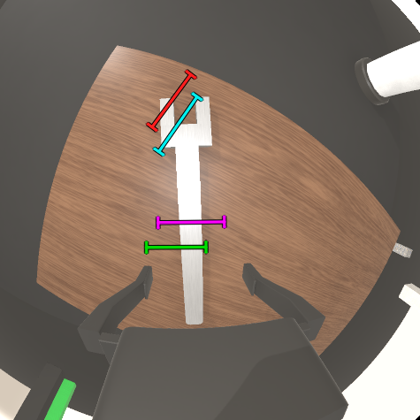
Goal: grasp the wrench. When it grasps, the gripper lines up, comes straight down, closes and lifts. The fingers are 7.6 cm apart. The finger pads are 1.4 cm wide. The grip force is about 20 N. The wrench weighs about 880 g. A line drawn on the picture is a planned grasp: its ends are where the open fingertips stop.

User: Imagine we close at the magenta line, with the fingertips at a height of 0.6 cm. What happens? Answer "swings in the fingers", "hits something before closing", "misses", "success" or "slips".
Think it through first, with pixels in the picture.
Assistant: Open fingertips: [158, 222] and [224, 221]
Way in: clear.
The fingers overlap it by 0.8 cm from their tips.
Width at the pads: 2.4 cm
Once gripped, the pads press on it head-on.
Weight: about 880 g
Center of mass: [190, 215], 0.8 cm horizontally from the middle of where it's gripped
The pads can hold that.
Answer: success
